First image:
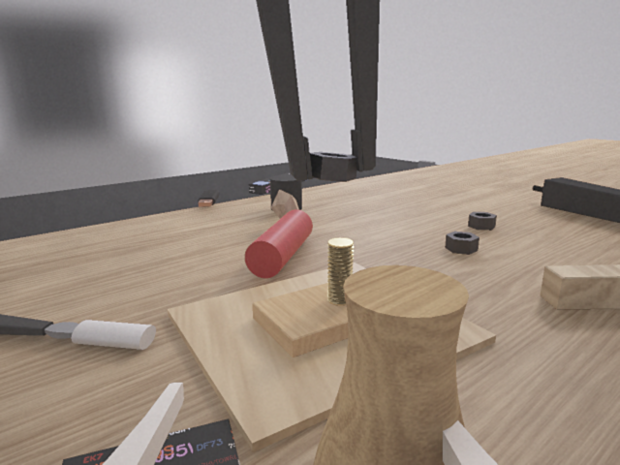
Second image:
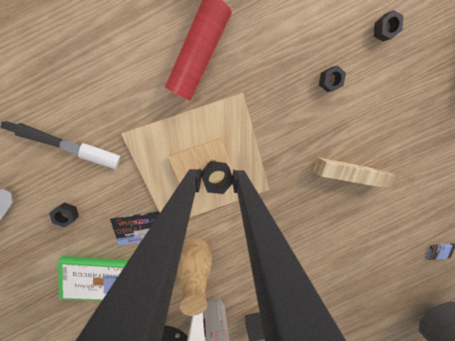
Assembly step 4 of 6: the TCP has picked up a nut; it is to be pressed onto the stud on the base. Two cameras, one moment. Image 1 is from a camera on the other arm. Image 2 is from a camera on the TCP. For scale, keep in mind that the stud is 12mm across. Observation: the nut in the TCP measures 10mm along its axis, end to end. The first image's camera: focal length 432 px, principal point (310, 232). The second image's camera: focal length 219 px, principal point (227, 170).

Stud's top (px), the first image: (340, 241)
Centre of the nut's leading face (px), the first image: (331, 177)
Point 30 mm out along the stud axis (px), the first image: (341, 175)
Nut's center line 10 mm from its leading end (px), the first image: (333, 155)
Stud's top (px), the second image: (214, 175)
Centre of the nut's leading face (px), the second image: (215, 174)
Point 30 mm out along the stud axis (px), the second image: (217, 189)
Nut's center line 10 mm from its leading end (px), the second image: (218, 179)
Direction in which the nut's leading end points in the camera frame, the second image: [-0.23, -0.32, 0.92]
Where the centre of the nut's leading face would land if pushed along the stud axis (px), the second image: (212, 163)
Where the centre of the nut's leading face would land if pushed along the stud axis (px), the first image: (331, 235)
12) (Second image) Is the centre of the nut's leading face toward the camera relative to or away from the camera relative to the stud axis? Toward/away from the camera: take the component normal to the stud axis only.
Toward
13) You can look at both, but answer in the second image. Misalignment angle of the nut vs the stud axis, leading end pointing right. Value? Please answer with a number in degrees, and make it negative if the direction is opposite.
-6
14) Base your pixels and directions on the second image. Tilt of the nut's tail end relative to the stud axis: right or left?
Right
